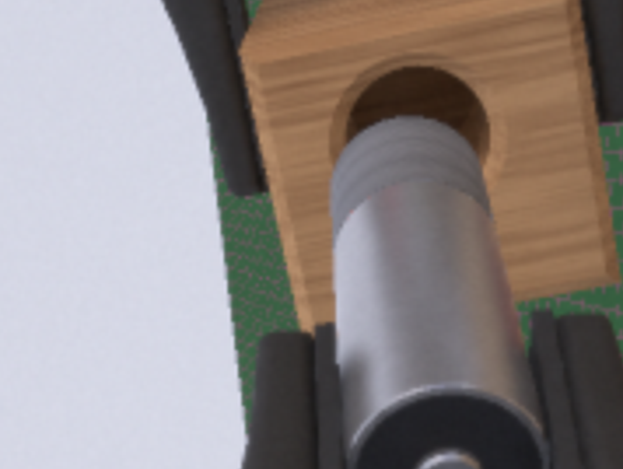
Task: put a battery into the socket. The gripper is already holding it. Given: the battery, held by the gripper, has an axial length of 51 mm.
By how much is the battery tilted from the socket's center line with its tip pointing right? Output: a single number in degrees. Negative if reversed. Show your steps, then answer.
Tip at (407, 188)
30 mm back along its center line: (428, 339)
If it were straight, that would be at (417, 272)
The difference has a component of 13.4 px right
At about 12.91 px/mm, that's 13.4 / 12.91 = 1.0 mm
Its tail end leans asin(1.0 / 30) = 2° that way, so its tip points left
So: -2

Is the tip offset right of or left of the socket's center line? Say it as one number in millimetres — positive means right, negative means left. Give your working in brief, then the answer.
Tip at (407, 188), socket at (418, 142)
Gap along the axis ≈ 22.8 mm
Pushed straight in, it lands at (401, 141)
Its miss has a component of 16.5 px left
Scale that way ≈ 9.47 px/mm
Offset = 16.5 / 9.47 = 1.7 mm
So: -1.7

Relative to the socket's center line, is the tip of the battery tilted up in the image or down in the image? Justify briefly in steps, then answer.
Tip at (407, 188)
30 mm back along its center line: (428, 339)
If it were straight, that would be at (417, 272)
The difference has a component of 68.6 px down in the image
At about 12.42 px/mm, that's 68.6 / 12.42 = 5.5 mm
Its tail end leans asin(5.5 / 30) = 11° that way, so its tip points up in the image
So: Up
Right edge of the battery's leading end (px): (483, 187)
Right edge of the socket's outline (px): (491, 142)
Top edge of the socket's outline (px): (419, 68)
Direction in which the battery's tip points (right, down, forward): [-0.01, -0.52, 0.86]
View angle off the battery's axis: 23°
